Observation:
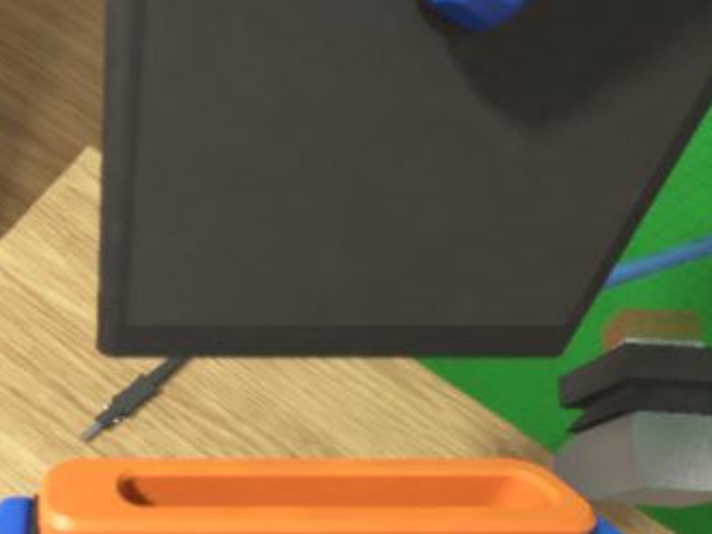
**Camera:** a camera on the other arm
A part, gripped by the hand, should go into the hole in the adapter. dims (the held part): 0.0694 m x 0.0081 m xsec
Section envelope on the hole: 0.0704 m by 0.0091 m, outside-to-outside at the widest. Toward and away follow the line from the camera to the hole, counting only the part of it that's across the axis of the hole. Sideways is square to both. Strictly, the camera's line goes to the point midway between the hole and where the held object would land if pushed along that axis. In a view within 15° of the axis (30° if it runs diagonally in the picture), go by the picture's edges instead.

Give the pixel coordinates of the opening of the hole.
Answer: (334, 486)
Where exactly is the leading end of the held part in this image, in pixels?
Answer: (324, 348)
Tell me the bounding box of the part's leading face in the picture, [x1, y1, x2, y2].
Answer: [98, 337, 561, 359]
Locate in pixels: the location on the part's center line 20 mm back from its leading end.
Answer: (370, 196)
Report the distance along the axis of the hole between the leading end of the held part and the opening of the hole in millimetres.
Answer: 20.8 mm
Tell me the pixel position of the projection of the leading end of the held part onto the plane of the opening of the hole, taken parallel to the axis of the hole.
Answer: (290, 462)
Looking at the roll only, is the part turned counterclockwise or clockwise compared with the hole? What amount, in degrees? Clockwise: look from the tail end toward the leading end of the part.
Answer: 0.0°
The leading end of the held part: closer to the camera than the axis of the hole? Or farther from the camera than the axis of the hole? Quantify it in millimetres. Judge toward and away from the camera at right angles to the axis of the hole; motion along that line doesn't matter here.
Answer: 4.0 mm farther
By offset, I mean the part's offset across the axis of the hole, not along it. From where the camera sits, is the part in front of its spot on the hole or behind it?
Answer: behind
